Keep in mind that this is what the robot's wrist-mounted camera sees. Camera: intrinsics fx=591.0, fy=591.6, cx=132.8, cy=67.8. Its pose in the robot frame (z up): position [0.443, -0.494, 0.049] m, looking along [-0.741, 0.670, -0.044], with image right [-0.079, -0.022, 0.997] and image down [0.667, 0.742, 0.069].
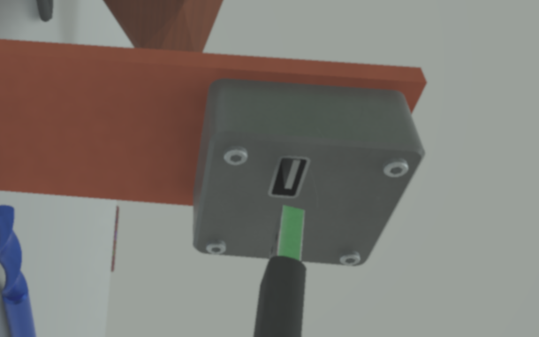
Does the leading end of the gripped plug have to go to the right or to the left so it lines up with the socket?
right
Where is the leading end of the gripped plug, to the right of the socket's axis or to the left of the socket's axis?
left
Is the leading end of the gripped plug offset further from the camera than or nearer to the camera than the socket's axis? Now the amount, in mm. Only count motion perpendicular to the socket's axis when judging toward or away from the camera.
further, 4.6 mm
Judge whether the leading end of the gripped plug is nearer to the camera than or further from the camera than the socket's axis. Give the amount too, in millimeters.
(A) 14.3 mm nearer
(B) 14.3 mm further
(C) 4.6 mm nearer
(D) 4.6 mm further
D
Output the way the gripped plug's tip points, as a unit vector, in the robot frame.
[-0.98, -0.04, 0.19]
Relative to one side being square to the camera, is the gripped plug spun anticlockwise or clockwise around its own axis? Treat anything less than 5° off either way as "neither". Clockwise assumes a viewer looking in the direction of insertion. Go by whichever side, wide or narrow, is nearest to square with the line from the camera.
clockwise
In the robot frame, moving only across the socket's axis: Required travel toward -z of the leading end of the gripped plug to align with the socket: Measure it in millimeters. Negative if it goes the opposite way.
-0.1
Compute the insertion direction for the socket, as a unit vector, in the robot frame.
[-1.00, 0.00, 0.00]
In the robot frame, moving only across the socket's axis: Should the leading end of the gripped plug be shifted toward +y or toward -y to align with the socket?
-y
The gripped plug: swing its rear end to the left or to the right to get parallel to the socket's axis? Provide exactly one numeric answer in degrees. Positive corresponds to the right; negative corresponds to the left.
+11
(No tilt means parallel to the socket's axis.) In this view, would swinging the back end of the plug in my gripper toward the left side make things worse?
Yes
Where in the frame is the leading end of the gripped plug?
(288, 222)
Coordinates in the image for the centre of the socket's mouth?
(288, 177)
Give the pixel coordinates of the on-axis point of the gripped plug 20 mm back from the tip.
(278, 315)
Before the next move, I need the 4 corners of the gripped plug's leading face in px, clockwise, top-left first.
(282, 203), (305, 209), (293, 240), (272, 235)
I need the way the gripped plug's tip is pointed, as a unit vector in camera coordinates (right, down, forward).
[0.27, -0.67, 0.69]
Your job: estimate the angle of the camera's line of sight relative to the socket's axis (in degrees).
53°
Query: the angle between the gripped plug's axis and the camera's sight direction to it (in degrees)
56°
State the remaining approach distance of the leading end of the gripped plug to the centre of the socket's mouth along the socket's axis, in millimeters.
8.0 mm
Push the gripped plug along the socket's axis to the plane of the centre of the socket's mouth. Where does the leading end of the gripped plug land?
(283, 191)
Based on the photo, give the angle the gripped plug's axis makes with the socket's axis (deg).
11°
